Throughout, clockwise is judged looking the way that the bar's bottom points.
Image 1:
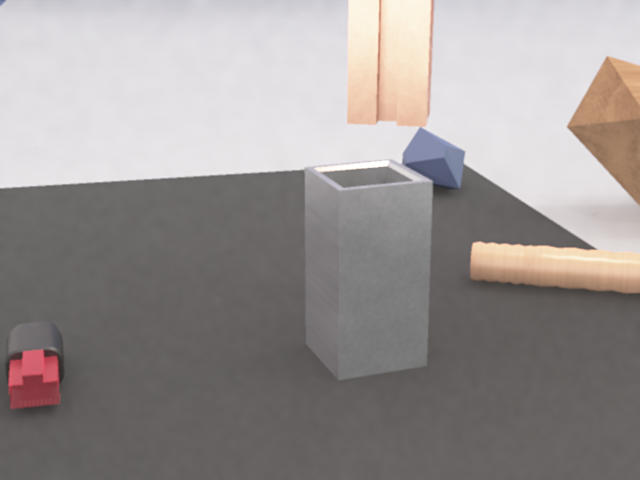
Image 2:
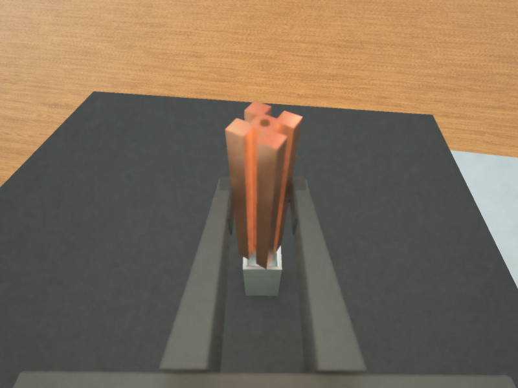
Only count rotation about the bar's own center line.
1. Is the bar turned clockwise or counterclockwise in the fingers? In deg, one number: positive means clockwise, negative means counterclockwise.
29
